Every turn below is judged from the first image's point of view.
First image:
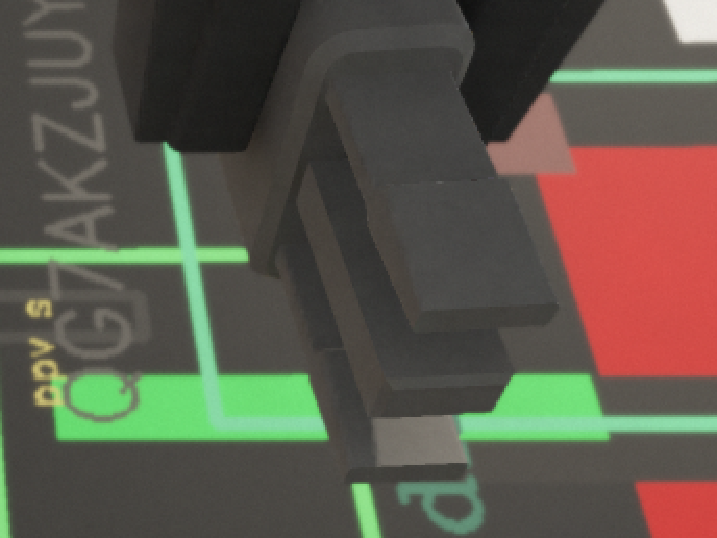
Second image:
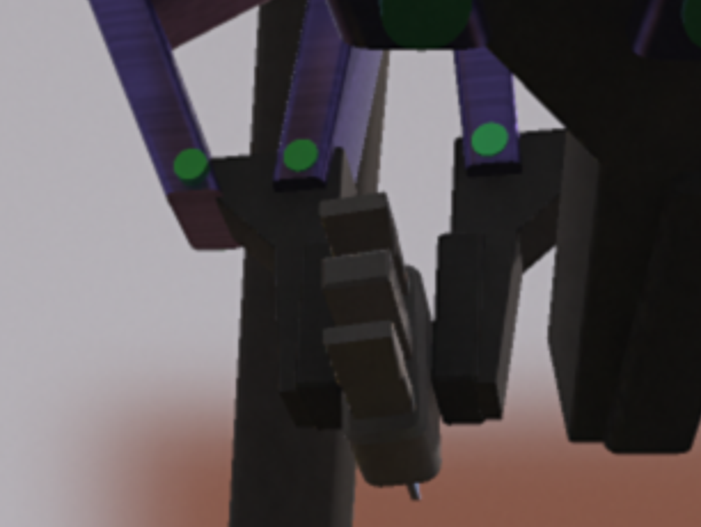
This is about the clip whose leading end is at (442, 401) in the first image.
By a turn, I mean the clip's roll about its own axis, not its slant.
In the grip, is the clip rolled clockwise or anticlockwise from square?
Anticlockwise
